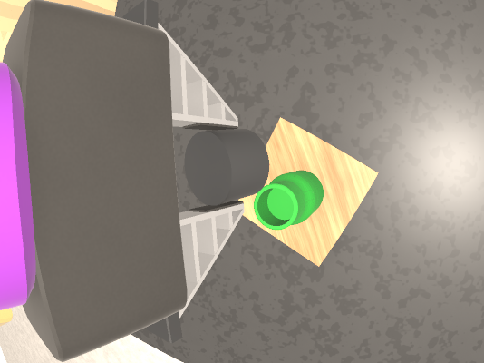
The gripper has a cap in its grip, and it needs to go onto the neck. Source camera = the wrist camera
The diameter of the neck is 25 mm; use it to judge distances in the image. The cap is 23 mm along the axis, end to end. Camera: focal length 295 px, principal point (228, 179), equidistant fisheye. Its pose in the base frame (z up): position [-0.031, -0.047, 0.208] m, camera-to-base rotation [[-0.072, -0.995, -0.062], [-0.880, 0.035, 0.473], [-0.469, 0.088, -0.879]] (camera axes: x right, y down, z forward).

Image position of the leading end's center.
(243, 162)
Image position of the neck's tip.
(275, 207)
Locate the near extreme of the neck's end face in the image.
(296, 201)
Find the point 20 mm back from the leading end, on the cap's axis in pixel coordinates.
(210, 168)
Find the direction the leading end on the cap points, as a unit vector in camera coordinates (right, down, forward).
[0.73, -0.16, 0.66]
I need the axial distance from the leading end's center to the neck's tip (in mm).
21.0 mm
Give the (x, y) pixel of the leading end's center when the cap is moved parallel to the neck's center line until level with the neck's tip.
(260, 160)
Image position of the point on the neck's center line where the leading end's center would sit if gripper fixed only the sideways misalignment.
(260, 215)
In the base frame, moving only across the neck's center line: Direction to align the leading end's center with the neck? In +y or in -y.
-y
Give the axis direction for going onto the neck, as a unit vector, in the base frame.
[0.00, 0.00, -1.00]
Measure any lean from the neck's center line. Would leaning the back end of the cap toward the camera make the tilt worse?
No
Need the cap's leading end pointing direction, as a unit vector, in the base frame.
[0.07, -0.34, -0.94]
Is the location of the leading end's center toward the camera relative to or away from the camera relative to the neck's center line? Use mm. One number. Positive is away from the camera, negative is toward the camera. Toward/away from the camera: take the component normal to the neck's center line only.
0.6
